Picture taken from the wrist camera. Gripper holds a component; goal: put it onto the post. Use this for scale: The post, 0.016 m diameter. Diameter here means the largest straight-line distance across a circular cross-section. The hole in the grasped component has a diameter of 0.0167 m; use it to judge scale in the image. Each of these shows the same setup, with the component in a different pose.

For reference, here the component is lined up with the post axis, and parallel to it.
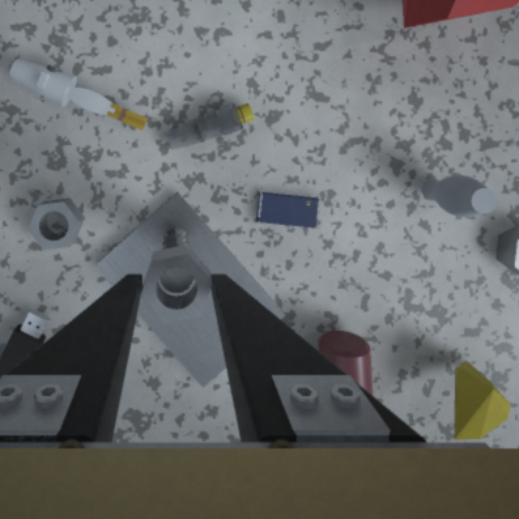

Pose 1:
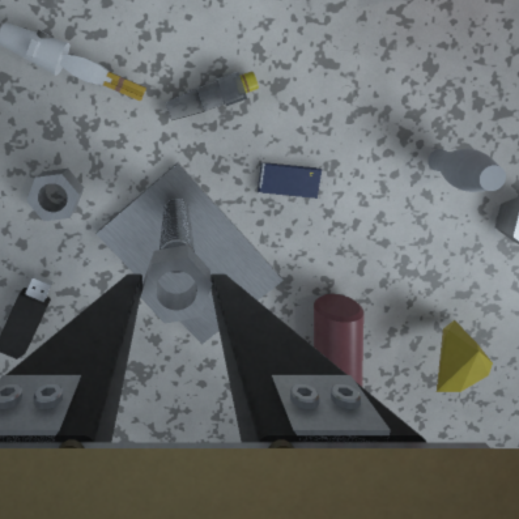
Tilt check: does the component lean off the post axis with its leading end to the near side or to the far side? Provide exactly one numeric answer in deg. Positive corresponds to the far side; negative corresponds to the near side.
+3
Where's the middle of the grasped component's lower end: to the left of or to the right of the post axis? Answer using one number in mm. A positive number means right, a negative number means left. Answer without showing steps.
-0.2
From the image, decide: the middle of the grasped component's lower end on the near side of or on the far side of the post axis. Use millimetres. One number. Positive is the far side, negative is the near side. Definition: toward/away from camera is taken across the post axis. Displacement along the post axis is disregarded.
+7.7
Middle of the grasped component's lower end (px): (176, 275)
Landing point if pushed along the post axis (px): (176, 273)
